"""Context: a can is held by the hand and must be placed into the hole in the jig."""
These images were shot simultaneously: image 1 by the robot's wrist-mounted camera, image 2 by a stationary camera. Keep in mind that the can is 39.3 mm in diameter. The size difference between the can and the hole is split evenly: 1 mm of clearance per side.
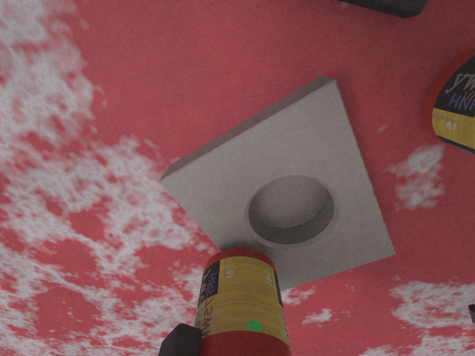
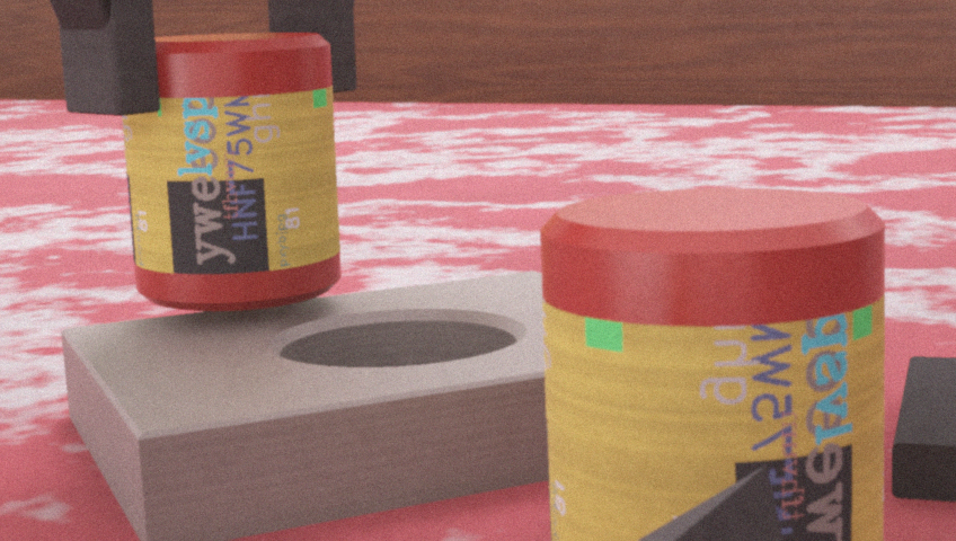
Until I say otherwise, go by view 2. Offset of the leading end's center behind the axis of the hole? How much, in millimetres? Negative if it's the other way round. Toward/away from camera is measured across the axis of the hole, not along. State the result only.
32.8
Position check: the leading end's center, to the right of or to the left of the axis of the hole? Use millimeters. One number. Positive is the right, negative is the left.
-28.1
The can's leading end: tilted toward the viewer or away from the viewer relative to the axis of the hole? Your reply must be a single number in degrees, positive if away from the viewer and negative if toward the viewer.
1.5
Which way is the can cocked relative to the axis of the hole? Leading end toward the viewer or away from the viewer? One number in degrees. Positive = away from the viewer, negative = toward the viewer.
1.5
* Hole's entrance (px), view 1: (291, 216)
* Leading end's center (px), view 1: (239, 271)
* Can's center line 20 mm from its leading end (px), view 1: (240, 308)
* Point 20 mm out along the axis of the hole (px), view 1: (301, 249)
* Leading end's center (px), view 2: (240, 290)
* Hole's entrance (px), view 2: (397, 335)
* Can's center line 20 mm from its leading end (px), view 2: (233, 188)
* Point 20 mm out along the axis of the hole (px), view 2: (391, 222)
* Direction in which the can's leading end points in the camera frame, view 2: [0.03, 0.98, 0.20]
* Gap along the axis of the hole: 3.8 mm
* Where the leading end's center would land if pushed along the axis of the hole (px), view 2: (241, 309)
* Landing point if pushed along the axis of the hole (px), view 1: (239, 265)
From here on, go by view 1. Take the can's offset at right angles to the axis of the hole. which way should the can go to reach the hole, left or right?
right
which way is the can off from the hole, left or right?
left
